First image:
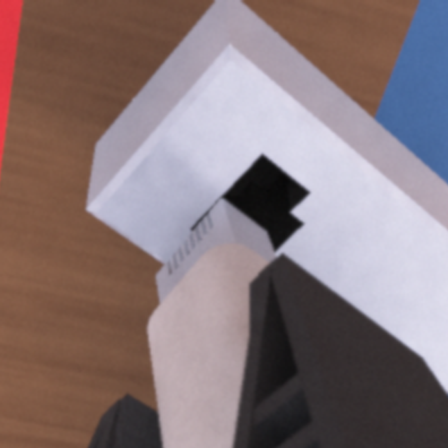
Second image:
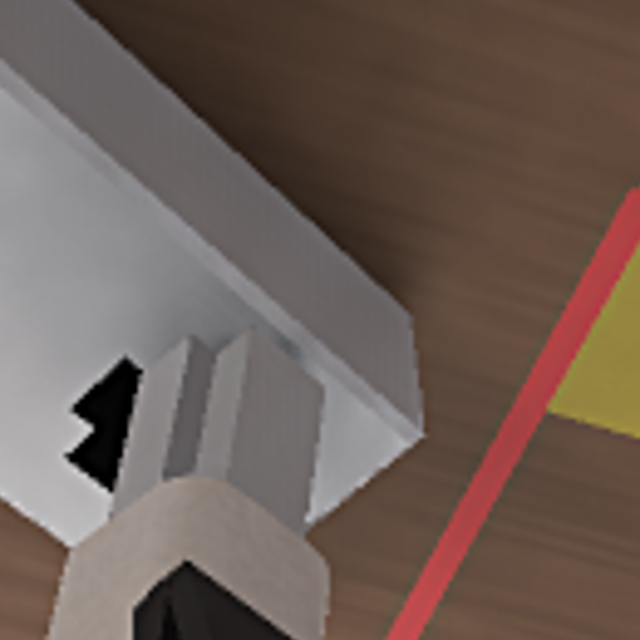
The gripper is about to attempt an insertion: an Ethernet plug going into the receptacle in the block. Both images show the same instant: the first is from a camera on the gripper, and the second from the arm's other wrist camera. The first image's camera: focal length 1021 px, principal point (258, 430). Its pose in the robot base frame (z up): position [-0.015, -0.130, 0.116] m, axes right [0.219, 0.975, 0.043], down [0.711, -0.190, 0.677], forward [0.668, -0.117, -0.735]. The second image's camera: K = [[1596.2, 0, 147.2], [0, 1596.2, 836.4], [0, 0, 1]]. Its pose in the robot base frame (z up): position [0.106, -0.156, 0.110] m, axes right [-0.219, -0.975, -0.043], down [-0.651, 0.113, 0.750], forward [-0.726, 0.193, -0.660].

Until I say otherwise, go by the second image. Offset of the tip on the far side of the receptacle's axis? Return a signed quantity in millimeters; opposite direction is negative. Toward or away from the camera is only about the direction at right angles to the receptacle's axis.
-4.1

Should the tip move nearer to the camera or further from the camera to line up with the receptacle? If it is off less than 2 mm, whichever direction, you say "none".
further

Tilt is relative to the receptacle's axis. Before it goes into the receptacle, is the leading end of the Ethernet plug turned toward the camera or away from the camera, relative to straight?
toward

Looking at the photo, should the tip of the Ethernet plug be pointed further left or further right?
It should be pointed further left.

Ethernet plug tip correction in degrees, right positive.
-6.2

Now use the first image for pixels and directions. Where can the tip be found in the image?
(210, 252)

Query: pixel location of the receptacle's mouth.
(249, 210)

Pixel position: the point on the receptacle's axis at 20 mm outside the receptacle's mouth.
(257, 318)

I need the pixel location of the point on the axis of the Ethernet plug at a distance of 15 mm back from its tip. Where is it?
(227, 316)

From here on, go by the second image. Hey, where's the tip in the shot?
(228, 402)

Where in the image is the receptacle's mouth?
(160, 434)

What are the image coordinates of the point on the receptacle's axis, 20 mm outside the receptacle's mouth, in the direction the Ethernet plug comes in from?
(148, 626)

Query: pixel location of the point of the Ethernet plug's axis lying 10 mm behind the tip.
(208, 509)

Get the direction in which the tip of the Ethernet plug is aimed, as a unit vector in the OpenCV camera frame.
[0.15, -0.82, 0.55]

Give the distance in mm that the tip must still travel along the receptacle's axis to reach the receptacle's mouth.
2.0 mm

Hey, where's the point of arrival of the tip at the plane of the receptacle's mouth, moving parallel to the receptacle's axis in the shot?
(228, 384)

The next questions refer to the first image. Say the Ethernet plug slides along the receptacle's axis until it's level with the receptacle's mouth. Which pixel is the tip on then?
(210, 242)
